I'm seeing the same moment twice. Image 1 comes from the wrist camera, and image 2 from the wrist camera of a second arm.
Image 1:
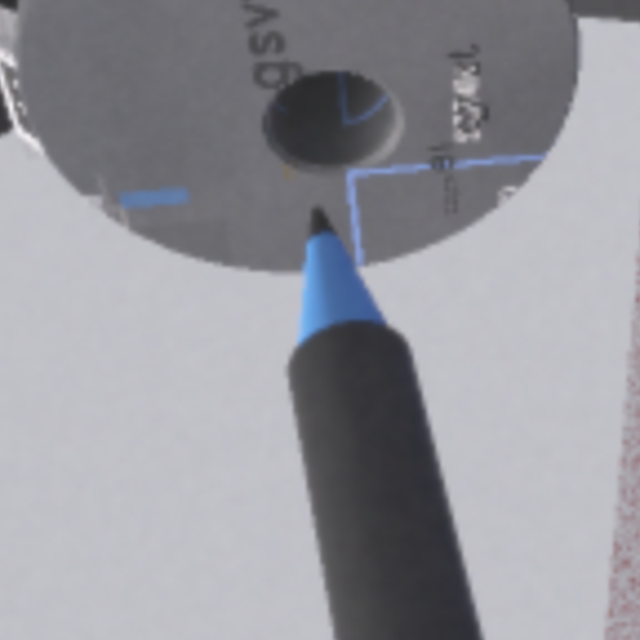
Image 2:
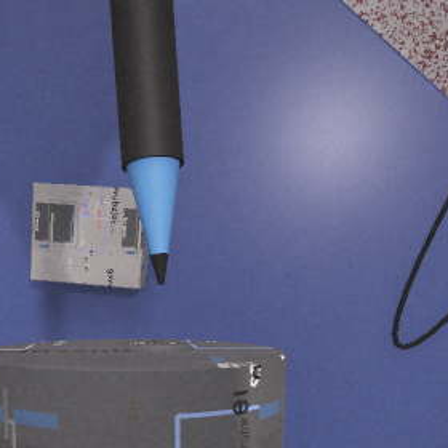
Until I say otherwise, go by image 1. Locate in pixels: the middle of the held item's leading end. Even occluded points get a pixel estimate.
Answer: [316, 210]
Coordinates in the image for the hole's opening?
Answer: [333, 124]
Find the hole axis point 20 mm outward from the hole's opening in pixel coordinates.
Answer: [345, 283]
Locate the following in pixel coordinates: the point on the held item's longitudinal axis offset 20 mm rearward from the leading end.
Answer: [351, 370]
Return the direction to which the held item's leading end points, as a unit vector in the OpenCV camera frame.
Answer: [-0.20, -0.74, 0.65]
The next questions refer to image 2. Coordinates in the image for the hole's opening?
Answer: [159, 348]
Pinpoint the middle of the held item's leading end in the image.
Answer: [161, 284]
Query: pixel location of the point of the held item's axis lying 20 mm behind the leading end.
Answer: [152, 162]
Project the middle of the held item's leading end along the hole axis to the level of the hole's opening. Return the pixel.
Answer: [160, 349]
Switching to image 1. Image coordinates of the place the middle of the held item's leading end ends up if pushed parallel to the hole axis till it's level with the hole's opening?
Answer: [311, 127]
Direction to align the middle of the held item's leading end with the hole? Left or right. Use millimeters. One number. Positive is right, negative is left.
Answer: 2.1
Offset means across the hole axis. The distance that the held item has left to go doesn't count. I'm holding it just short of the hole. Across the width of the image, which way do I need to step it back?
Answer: To the right.
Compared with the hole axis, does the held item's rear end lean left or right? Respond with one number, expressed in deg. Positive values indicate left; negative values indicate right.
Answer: -6
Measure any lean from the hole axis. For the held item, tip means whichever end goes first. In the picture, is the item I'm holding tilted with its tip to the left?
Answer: Yes
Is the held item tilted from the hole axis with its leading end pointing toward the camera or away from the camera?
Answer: away
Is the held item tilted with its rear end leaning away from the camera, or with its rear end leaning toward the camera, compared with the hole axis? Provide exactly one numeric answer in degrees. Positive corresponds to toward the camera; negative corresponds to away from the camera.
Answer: 4
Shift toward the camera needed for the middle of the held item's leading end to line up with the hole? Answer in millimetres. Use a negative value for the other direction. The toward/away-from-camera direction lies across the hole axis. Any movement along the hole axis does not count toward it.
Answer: 0.2
